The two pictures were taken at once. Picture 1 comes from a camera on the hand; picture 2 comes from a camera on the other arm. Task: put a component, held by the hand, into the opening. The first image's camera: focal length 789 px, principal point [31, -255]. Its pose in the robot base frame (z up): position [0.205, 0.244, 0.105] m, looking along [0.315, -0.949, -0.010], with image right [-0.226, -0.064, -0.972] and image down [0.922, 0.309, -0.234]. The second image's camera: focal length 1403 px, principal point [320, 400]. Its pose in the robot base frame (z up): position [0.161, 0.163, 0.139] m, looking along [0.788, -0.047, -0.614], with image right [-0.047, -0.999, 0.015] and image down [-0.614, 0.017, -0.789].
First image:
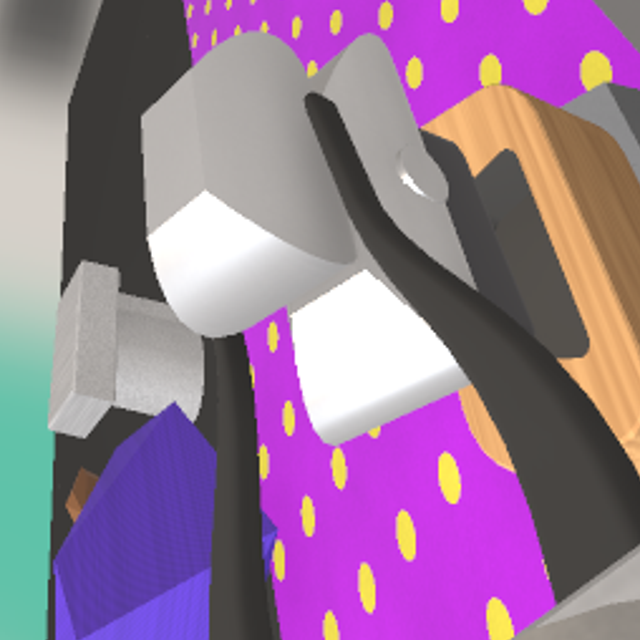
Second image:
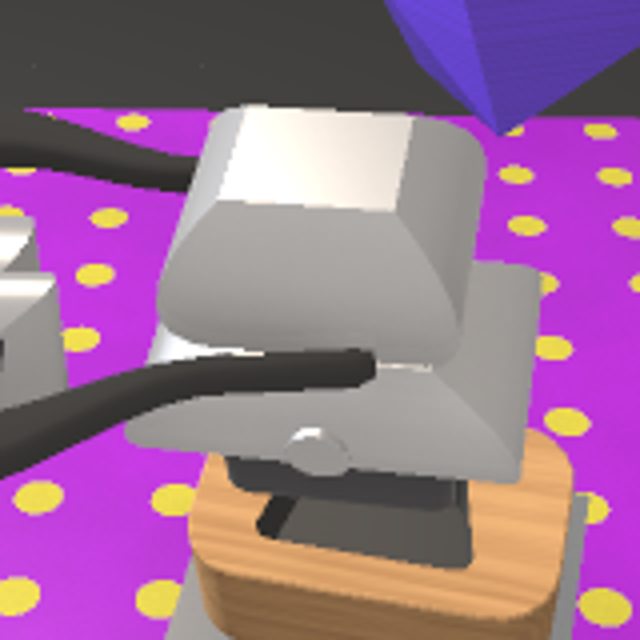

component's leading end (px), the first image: [456, 256]
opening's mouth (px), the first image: [505, 259]
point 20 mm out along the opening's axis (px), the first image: [402, 215]
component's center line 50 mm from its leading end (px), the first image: [175, 152]
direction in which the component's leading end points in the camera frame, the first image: [0.89, 0.42, 0.19]
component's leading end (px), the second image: [350, 449]
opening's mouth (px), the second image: [373, 500]
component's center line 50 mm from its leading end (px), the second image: [318, 163]
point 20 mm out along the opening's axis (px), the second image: [371, 410]
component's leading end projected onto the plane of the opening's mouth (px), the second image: [352, 495]
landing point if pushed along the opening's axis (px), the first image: [512, 279]
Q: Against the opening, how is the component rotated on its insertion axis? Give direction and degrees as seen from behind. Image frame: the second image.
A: Anticlockwise 3°
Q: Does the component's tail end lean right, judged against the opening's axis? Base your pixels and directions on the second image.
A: no
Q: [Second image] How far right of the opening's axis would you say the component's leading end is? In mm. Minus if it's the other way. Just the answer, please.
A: -2.8
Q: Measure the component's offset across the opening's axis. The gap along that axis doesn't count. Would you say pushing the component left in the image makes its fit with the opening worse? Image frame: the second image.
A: Yes
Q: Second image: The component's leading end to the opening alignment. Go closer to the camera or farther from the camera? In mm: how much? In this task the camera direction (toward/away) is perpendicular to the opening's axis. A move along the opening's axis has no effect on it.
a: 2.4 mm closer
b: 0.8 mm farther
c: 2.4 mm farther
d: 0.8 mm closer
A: d
